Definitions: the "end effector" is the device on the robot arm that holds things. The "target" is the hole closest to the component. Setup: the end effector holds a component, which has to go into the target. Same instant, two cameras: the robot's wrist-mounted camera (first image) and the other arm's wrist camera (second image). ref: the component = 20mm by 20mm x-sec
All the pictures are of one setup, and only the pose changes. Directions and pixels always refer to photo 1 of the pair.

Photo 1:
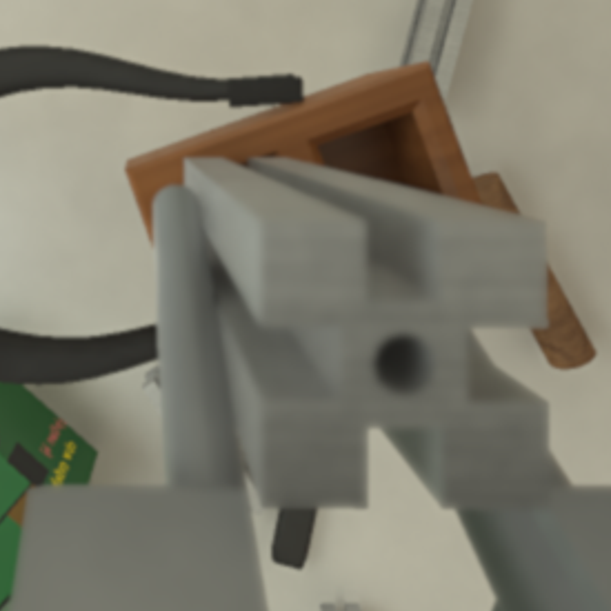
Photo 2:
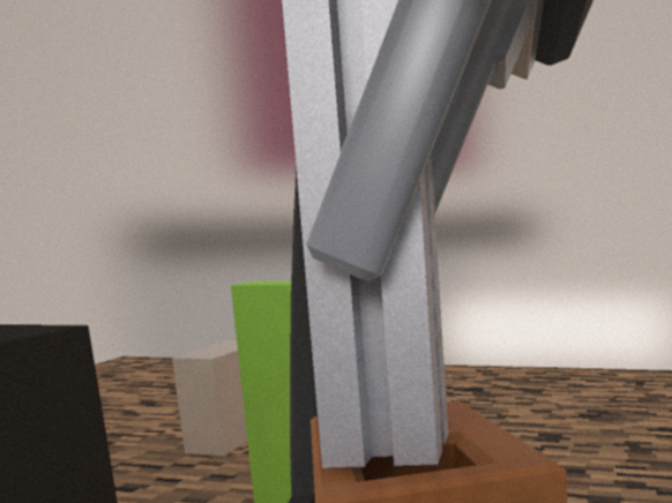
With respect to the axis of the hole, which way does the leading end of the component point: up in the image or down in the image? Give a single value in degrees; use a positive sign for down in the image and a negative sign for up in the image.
-0.1
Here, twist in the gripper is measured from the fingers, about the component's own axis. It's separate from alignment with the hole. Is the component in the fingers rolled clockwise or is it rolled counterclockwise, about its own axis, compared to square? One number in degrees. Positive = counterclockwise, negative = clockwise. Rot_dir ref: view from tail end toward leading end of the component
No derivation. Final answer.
0.0
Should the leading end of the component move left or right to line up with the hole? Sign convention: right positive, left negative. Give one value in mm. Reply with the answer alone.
2
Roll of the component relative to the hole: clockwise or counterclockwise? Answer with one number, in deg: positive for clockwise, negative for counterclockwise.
19.7
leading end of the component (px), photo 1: [234, 208]
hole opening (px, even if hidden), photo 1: [241, 229]
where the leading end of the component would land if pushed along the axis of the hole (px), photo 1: [233, 207]

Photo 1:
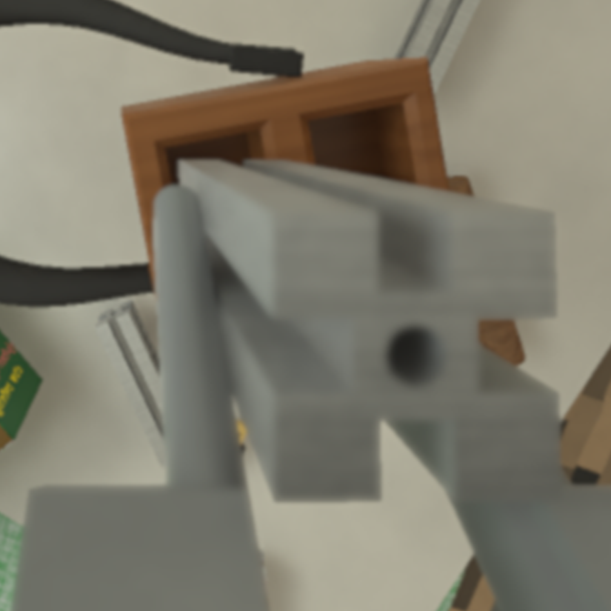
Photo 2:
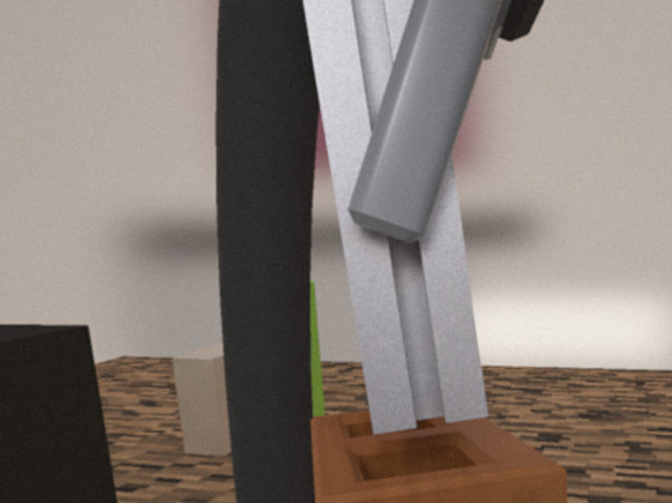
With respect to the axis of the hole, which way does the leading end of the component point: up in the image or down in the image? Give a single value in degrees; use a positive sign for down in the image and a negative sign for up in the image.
4.7
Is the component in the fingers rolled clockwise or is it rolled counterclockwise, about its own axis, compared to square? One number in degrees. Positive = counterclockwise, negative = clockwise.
0.0
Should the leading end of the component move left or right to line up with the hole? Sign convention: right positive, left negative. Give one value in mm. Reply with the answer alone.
0
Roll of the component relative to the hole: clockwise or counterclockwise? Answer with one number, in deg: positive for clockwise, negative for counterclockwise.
10.6
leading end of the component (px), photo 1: [230, 210]
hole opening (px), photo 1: [222, 187]
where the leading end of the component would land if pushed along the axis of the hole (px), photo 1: [224, 202]
